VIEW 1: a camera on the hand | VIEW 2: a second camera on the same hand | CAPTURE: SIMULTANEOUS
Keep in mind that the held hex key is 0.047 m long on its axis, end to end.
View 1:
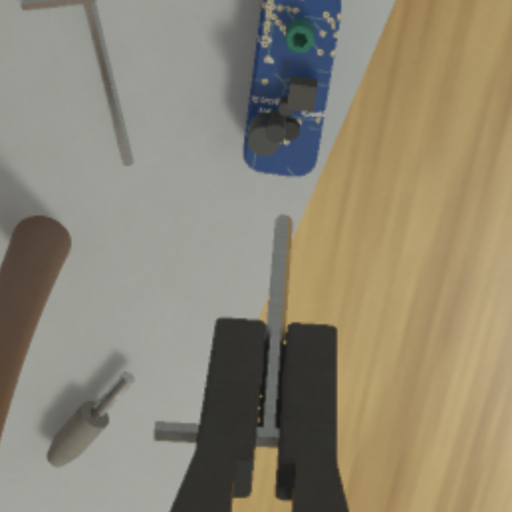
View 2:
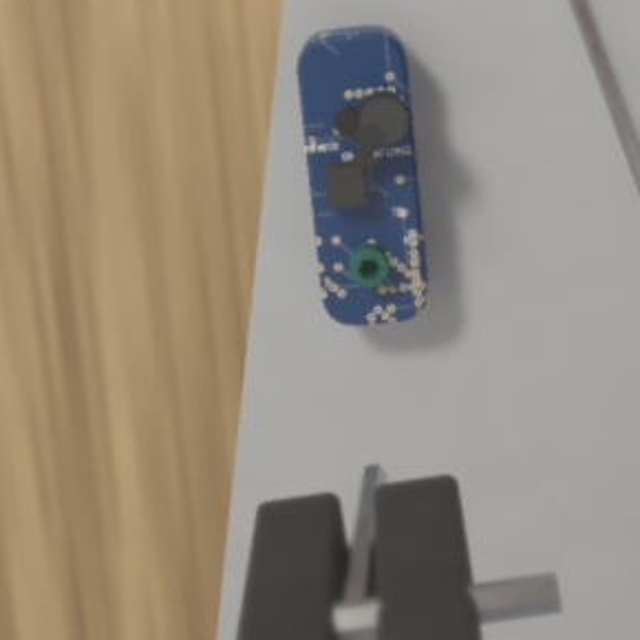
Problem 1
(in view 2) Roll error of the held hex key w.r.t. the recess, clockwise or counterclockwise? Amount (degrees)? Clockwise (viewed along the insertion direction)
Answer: Can't tell exactly from this view: probably between 12.0° clockwise and 18.0° counterclockwise. A closer look or another angle would help.
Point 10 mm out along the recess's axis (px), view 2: (369, 288)
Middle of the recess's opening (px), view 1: (299, 40)
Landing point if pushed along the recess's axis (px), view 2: (369, 267)
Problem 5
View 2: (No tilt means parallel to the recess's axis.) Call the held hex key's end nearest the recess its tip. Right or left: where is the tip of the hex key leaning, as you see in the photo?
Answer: right
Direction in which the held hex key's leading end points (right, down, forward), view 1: [0.00, -0.66, 0.75]
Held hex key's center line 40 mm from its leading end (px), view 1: (270, 407)
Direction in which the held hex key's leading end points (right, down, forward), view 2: [0.04, 0.02, 1.00]
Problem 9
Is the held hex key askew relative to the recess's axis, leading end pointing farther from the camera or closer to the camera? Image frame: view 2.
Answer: Farther
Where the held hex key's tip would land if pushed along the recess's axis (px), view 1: (298, 41)
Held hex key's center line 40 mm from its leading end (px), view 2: (359, 597)
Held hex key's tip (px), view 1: (284, 219)
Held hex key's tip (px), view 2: (373, 476)
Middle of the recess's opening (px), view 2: (369, 269)
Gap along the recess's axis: 78.9 mm
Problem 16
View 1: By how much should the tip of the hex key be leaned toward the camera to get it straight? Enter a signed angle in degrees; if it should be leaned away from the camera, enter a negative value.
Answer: -11.7°
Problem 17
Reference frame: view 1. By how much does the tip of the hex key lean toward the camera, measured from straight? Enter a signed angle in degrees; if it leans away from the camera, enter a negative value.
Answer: 11.7°
